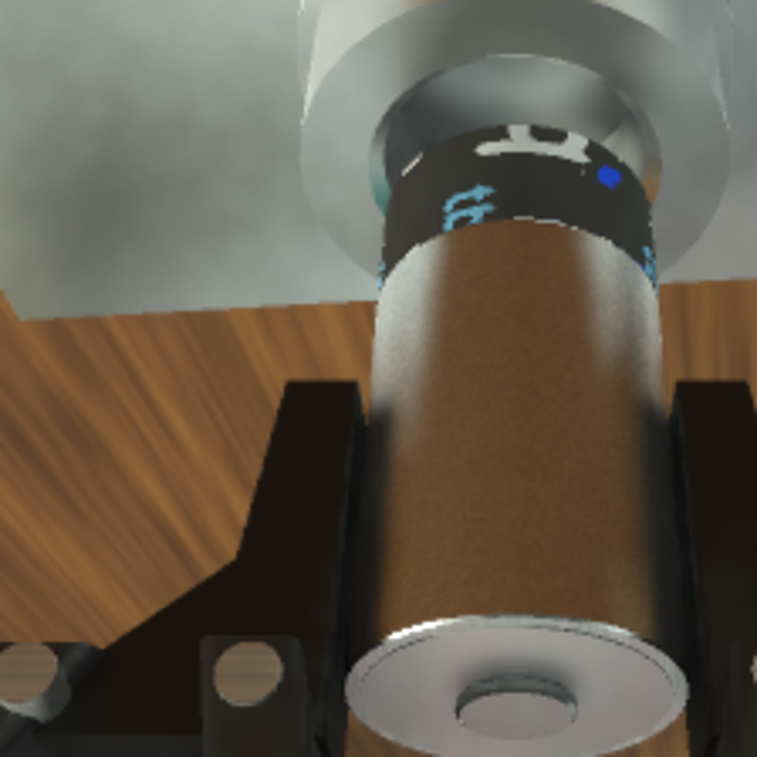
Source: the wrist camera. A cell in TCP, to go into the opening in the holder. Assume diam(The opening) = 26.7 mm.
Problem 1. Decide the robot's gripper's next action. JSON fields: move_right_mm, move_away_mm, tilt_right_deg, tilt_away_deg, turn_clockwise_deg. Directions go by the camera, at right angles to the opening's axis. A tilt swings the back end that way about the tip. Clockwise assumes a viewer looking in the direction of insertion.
{"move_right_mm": -0.3, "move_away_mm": 0.0, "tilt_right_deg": 0, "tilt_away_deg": 0, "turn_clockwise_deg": 0}
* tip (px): (518, 225)
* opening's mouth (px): (514, 175)
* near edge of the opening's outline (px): (514, 67)
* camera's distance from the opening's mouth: 13.2 cm
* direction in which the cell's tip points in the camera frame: [0.00, -0.81, 0.59]
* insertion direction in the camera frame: [0.00, -0.81, 0.59]
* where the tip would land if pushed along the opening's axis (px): (518, 175)
